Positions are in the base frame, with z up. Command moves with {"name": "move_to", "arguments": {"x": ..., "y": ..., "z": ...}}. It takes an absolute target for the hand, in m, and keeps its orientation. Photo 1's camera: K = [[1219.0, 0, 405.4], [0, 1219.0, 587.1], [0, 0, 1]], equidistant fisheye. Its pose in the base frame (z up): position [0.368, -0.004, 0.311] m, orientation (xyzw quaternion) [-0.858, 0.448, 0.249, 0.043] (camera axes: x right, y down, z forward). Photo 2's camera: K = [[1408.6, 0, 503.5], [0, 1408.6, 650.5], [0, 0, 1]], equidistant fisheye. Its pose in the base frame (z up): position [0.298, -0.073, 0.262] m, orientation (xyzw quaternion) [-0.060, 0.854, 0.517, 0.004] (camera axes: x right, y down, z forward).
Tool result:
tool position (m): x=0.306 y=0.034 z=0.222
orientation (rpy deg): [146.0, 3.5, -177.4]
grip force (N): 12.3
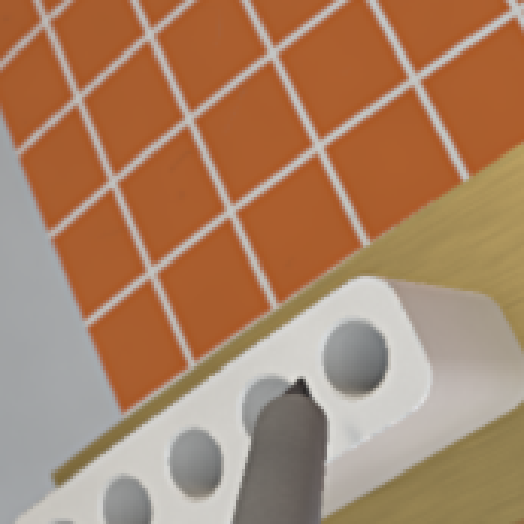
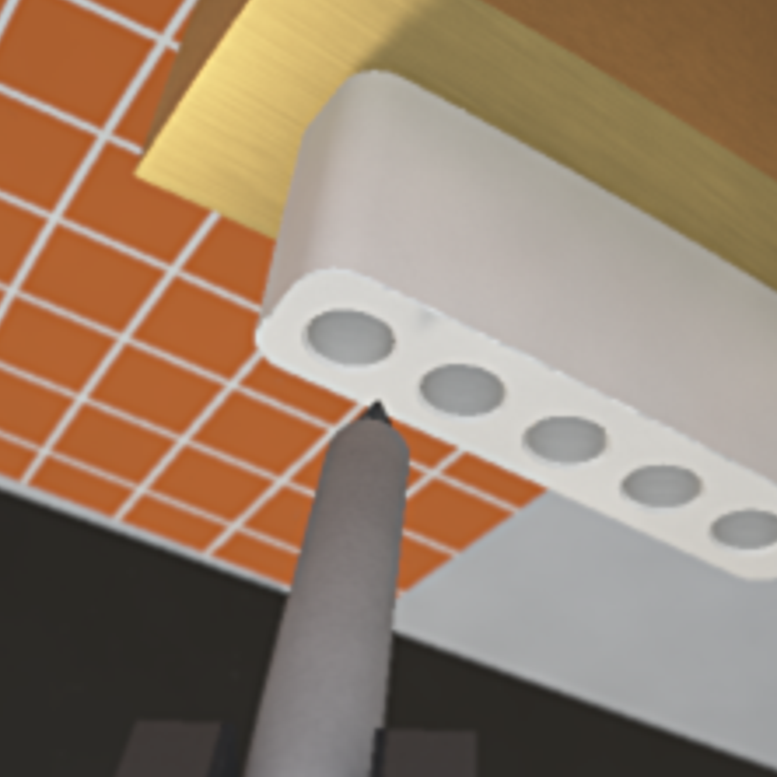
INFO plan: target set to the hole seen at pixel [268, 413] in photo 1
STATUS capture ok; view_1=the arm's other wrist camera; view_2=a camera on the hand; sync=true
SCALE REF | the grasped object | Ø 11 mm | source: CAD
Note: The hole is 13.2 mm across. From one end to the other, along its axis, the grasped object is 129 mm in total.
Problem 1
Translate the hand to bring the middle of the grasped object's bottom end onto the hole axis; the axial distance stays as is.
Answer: {"name": "move_to", "arguments": {"x": 0.294, "y": 0.042, "z": 0.222}}
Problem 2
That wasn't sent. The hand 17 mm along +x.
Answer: {"name": "move_to", "arguments": {"x": 0.323, "y": 0.034, "z": 0.222}}
